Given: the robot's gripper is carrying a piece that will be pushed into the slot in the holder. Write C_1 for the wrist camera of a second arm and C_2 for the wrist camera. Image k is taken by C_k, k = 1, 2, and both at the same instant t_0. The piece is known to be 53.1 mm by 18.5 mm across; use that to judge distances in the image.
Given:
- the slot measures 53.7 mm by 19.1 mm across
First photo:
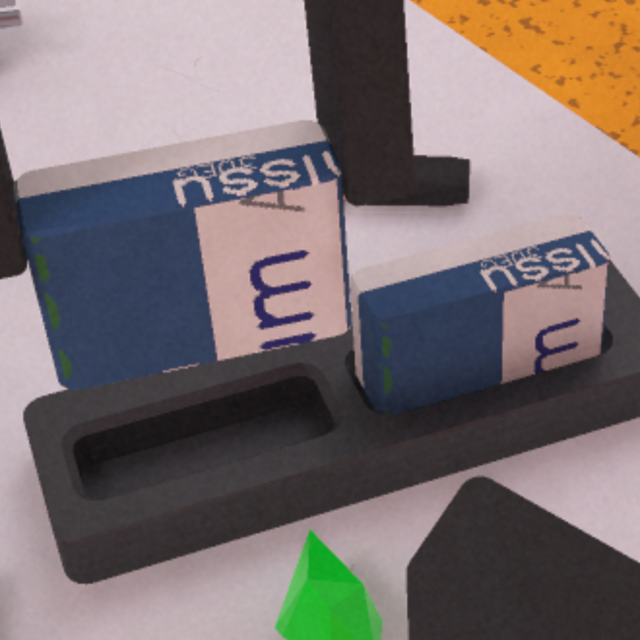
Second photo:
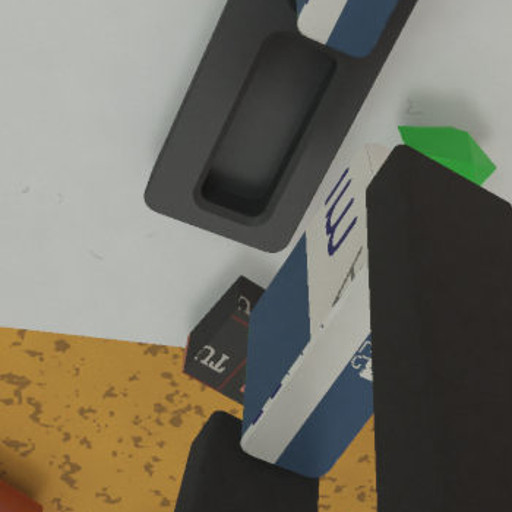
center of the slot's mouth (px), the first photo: x=202, y=428
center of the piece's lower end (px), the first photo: x=201, y=331
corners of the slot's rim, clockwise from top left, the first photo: x=67, y=433, x=310, y=365, x=338, y=424, x=86, y=497
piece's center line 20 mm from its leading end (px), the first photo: x=188, y=245
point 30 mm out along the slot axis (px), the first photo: x=184, y=322
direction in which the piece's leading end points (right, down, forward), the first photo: [0.05, 0.74, 0.67]
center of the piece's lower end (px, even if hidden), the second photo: x=339, y=249
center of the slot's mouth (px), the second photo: x=266, y=133
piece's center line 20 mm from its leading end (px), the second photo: x=346, y=309
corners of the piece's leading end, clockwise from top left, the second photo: x=367, y=140, x=435, y=175, x=313, y=347, x=248, y=319
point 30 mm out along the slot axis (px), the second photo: x=263, y=190
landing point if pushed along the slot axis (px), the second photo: x=328, y=157
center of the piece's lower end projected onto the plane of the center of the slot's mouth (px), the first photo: x=227, y=489
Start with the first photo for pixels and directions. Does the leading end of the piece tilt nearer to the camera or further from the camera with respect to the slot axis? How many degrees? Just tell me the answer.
0 deg
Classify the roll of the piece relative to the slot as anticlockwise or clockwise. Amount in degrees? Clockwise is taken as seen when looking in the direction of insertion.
5 deg clockwise
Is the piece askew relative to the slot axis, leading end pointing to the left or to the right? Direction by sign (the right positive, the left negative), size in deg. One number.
0
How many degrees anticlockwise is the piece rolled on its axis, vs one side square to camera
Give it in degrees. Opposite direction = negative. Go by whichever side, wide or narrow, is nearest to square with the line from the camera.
4
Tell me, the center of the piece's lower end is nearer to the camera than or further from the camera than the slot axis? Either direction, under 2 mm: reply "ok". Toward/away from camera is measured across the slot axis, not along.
nearer
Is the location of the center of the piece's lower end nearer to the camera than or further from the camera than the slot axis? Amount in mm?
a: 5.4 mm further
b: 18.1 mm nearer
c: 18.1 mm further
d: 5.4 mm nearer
b
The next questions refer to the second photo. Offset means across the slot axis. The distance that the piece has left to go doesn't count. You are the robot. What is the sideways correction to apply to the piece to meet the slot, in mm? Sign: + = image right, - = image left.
-16.5 mm
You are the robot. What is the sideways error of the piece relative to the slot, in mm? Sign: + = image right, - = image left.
+16.5 mm
